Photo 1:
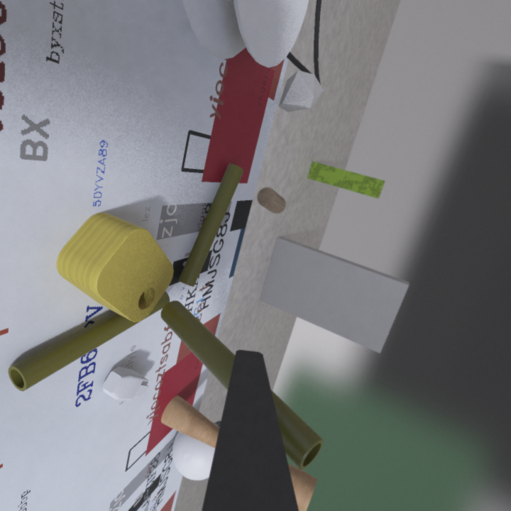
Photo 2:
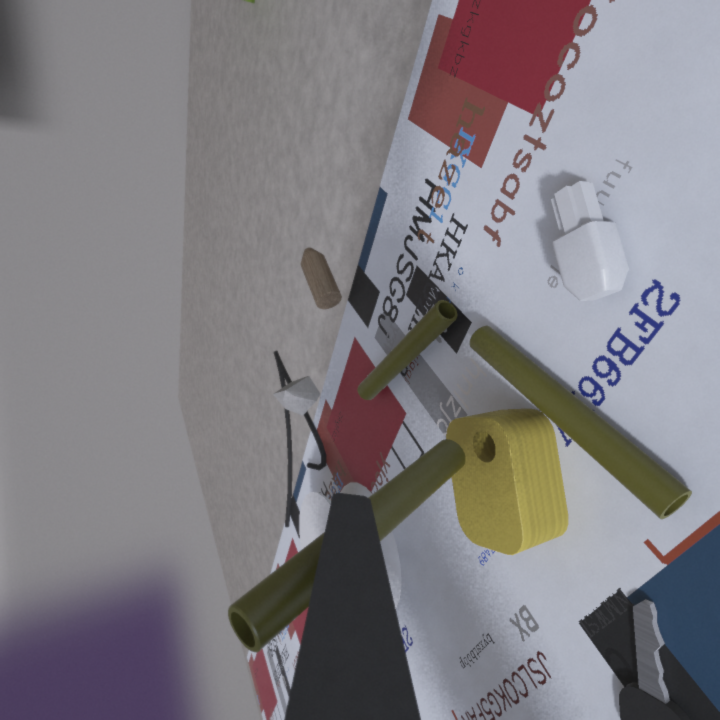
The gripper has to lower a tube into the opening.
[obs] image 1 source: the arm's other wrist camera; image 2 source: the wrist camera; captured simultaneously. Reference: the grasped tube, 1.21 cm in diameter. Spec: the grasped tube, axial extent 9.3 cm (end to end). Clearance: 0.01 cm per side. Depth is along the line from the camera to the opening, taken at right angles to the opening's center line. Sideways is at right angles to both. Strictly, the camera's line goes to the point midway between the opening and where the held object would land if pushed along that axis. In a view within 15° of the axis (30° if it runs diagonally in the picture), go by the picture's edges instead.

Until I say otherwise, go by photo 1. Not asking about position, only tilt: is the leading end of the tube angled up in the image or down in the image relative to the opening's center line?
Up
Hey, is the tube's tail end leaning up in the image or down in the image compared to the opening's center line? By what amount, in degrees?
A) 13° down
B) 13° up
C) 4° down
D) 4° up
A
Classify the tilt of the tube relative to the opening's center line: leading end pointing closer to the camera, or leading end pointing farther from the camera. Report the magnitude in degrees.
Farther, 17°
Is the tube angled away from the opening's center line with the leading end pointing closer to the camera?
No
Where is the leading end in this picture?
x=171, y=311
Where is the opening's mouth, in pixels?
x=146, y=298
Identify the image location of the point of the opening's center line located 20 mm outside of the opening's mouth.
x=177, y=314
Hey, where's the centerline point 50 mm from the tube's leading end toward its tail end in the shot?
x=232, y=373
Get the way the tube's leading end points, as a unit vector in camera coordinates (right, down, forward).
[-0.66, -0.41, 0.63]
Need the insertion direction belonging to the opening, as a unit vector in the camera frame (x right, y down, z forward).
[-0.88, -0.34, 0.34]
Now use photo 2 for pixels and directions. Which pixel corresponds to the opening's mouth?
x=483, y=446
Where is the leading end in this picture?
x=451, y=454
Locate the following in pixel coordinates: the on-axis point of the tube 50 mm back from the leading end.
x=363, y=528
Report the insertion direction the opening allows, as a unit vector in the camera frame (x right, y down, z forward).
[0.87, -0.09, 0.48]
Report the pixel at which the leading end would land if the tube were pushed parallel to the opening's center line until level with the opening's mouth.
x=483, y=446
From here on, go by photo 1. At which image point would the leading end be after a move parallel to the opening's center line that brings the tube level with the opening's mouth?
x=146, y=298
